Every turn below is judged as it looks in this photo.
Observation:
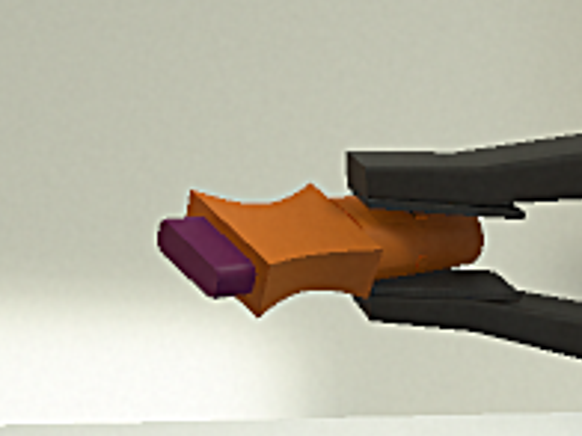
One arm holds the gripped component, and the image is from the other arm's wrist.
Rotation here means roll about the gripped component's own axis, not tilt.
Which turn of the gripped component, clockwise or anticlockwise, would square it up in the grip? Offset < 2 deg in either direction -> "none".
anticlockwise
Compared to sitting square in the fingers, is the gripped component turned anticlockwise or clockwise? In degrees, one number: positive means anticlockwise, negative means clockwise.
-24
